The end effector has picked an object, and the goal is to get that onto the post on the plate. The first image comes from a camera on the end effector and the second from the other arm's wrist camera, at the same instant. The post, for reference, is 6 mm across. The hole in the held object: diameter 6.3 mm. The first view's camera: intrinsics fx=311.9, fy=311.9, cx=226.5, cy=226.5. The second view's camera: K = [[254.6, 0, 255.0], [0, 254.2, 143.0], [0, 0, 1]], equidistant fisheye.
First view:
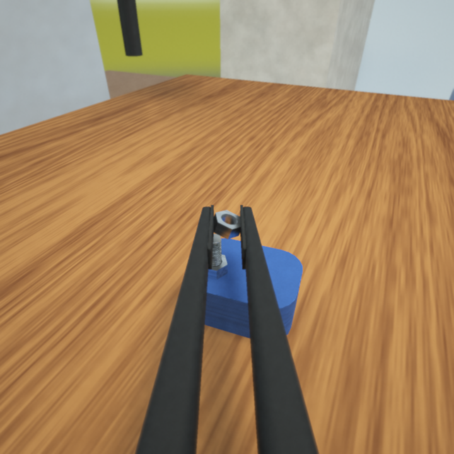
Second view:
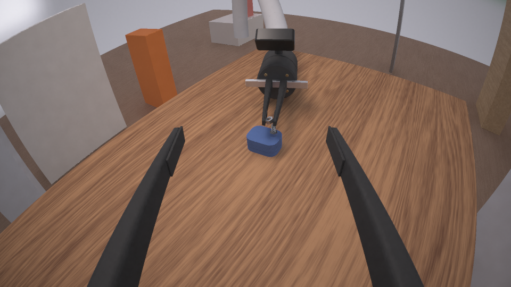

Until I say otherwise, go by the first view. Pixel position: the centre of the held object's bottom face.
(224, 229)
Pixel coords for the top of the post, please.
(213, 238)
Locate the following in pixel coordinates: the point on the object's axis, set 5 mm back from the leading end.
(229, 219)
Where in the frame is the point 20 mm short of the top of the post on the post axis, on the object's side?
(212, 191)
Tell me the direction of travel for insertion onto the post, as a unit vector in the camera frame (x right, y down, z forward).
[0.00, 0.81, 0.59]
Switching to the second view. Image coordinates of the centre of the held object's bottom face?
(270, 122)
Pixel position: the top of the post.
(273, 124)
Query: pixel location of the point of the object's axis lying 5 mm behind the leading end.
(268, 119)
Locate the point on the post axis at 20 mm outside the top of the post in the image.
(273, 112)
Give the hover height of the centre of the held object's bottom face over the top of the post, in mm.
4.0
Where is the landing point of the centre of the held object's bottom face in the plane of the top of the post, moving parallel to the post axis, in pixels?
(270, 124)
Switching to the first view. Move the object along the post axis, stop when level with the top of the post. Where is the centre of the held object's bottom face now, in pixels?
(225, 238)
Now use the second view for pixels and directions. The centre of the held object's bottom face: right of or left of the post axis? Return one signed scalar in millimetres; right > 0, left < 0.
-4.2
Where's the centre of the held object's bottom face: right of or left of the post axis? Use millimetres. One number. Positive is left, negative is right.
4.2
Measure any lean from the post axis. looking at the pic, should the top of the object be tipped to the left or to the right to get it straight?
right
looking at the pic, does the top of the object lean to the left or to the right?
left
